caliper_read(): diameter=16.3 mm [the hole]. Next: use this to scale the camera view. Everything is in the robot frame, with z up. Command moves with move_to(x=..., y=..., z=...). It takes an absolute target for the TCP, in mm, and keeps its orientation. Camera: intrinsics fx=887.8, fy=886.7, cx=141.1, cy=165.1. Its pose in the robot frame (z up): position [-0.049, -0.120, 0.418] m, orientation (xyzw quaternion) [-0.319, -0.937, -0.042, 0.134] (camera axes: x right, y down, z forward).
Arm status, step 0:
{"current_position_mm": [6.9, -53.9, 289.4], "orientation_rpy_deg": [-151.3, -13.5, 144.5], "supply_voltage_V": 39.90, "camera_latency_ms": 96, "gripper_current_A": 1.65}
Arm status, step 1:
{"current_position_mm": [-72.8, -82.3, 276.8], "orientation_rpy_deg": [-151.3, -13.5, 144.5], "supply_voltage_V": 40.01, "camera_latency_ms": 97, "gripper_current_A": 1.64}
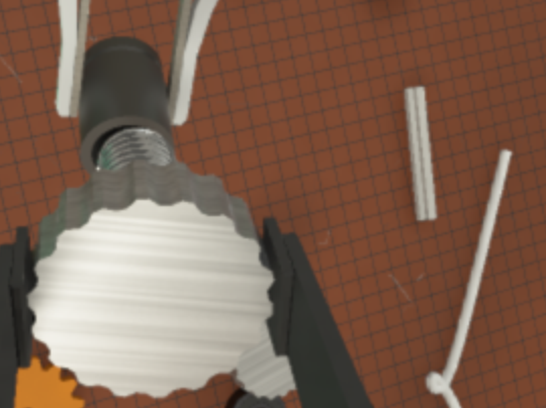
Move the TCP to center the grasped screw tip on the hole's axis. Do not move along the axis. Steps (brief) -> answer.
Now at [-72.8, -82.3, 276.8]
Move by [4.3, 7.7, -7.7]
x: -72.8 + 4.3 = -68.5
y: -82.3 + 7.7 = -74.6
z: 276.8 - 7.7 = 269.1
=> move_to(x=-68.5, y=-74.6, z=269.1)
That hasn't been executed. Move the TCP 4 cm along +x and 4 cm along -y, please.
move_to(x=-32.8, y=-122.3, z=276.8)
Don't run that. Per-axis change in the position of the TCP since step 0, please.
[-79.7, -28.4, -12.6]
